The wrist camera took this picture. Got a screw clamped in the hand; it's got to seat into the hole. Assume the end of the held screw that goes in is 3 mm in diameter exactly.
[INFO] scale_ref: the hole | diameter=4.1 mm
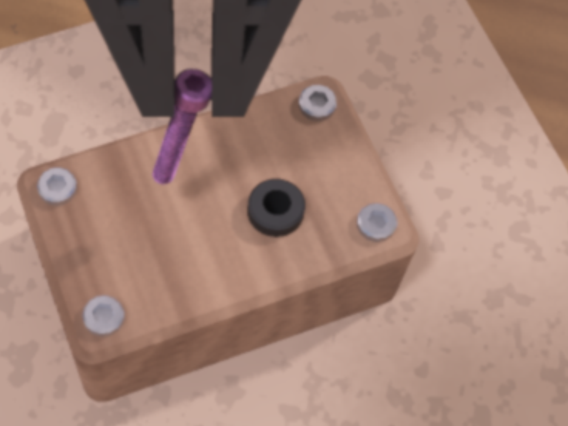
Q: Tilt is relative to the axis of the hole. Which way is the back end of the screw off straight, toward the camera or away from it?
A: Away from the camera, by 2°.
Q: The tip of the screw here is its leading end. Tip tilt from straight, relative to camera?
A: 2° toward the camera.
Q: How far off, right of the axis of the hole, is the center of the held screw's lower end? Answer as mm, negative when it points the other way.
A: -15.7
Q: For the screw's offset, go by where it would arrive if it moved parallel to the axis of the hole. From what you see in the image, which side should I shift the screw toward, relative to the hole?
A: The right
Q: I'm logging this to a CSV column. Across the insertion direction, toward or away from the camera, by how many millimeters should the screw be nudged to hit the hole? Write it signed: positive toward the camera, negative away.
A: -1.1
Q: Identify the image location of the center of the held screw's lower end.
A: (162, 175)
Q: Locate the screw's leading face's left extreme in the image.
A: (151, 173)
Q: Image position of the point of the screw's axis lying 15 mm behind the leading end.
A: (184, 114)
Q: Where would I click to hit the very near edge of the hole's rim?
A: (276, 215)
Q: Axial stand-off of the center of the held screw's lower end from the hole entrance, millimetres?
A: 8.2 mm
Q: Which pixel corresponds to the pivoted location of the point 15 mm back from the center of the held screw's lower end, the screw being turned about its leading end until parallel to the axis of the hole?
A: (159, 114)
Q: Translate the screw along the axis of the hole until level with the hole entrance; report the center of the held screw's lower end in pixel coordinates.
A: (164, 203)
